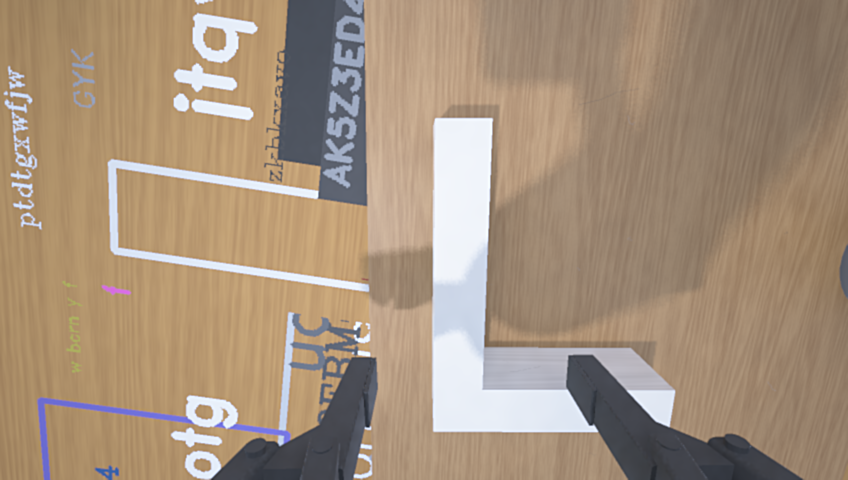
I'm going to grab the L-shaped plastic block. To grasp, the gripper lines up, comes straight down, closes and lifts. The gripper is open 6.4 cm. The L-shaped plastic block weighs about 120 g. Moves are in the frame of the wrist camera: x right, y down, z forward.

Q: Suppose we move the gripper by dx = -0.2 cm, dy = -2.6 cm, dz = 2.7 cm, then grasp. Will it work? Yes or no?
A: Yes
